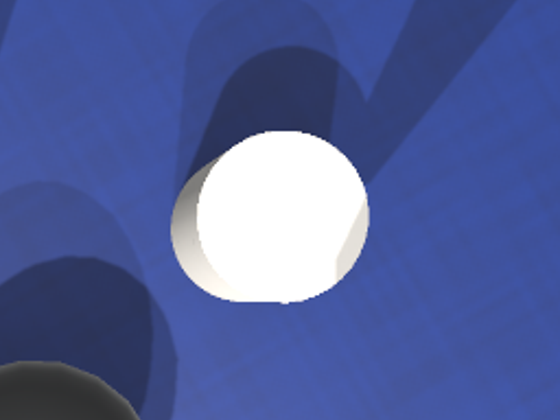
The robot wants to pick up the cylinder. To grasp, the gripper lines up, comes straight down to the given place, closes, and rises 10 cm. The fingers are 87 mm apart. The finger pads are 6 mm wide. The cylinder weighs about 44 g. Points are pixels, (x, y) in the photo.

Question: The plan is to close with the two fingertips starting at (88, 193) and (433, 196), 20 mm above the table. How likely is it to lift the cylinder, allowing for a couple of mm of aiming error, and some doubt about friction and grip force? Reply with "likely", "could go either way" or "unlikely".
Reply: likely
